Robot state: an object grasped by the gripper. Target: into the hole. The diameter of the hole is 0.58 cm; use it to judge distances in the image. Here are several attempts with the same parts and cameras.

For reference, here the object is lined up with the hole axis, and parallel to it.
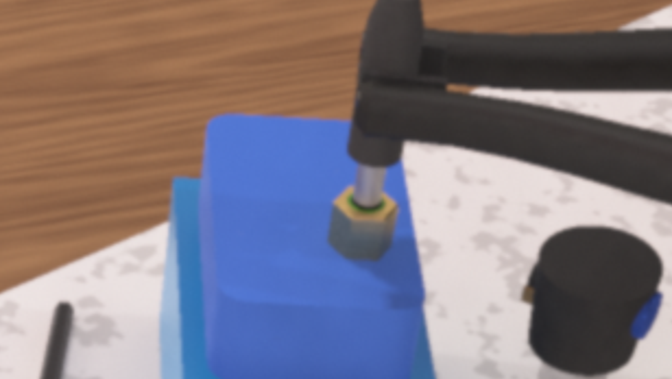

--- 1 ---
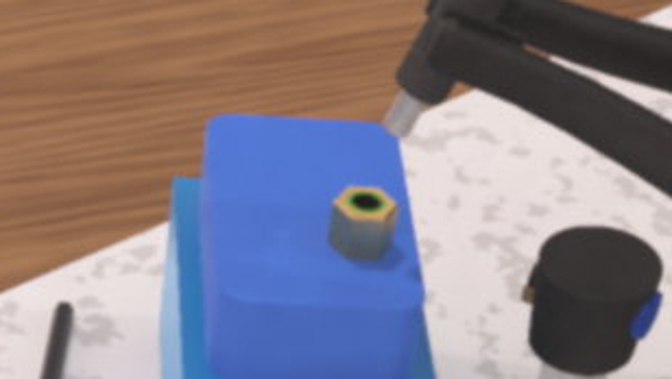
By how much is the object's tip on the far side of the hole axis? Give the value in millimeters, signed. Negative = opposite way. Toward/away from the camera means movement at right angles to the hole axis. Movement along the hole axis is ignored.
+1
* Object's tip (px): [394, 131]
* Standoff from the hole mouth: 16 mm

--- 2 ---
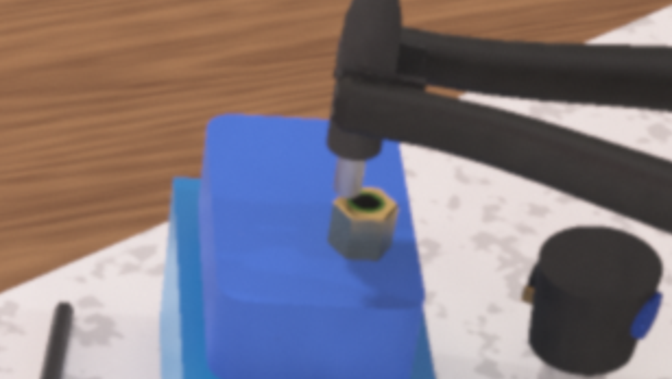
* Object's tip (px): [346, 192]
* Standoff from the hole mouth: 2 mm

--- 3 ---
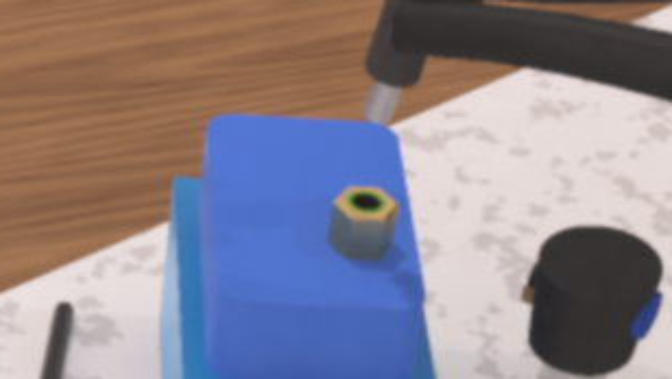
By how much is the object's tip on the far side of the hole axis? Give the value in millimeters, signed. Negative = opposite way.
-1
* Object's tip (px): [375, 117]
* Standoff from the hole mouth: 19 mm

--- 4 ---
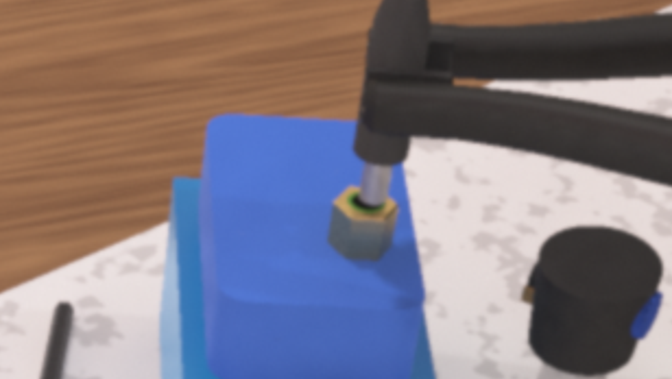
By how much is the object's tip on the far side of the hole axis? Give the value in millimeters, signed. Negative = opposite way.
0
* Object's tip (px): [372, 199]
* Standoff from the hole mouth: 1 mm
